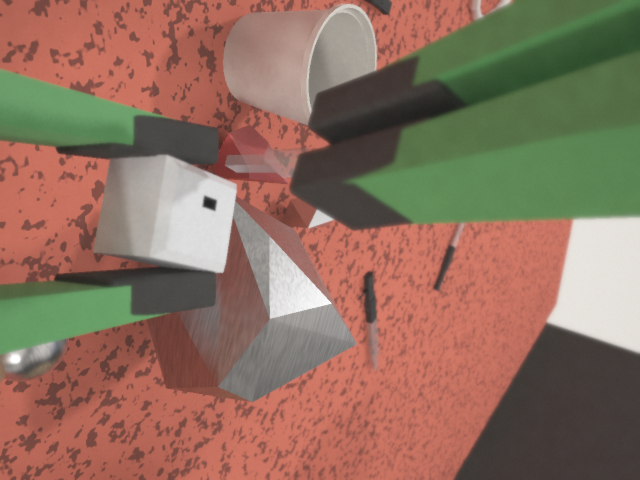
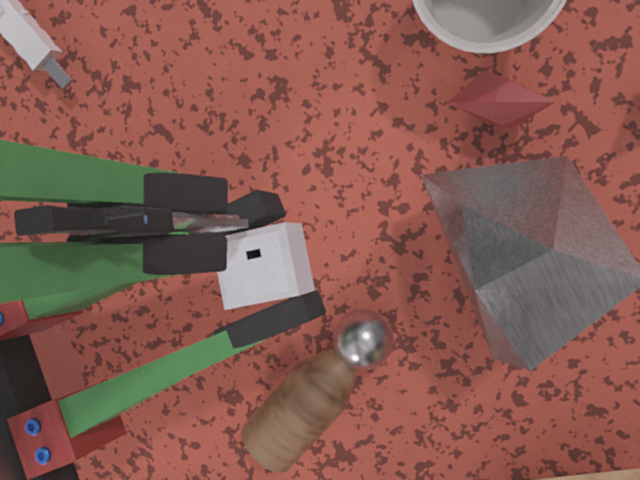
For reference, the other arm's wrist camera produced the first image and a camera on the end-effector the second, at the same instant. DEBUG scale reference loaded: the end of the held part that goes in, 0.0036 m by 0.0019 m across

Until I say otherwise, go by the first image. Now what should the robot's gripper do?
Roll the held part 5° anticlockwise, as seen from its tail end. Move the held part 7 mm toward the bottom of the picture and 2 mm nearer to the camera. Then push it straight in.
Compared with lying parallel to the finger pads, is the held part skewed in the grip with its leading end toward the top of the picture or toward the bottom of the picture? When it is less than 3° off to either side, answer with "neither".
neither
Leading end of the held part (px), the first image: x=231, y=163
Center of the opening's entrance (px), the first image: x=209, y=203
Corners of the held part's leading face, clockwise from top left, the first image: x=226, y=155, x=238, y=162, x=236, y=172, x=224, y=165
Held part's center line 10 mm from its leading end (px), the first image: x=276, y=163
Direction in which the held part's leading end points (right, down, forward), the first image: [-0.85, -0.05, 0.53]
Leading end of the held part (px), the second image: x=241, y=224
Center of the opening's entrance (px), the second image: x=253, y=254
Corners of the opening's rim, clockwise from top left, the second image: x=245, y=251, x=260, y=248, x=261, y=257, x=247, y=260
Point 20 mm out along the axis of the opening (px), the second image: x=220, y=256
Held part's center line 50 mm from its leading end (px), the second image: x=125, y=222
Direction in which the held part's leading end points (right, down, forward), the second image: [0.26, 0.00, 0.96]
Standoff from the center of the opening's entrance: 4 mm
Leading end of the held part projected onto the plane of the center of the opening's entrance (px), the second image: x=247, y=224
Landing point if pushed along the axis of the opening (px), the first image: x=215, y=164
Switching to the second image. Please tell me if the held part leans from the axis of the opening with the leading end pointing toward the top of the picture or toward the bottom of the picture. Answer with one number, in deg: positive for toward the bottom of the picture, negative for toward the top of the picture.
-1
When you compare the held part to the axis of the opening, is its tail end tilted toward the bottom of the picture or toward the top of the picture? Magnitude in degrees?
Down, 1°
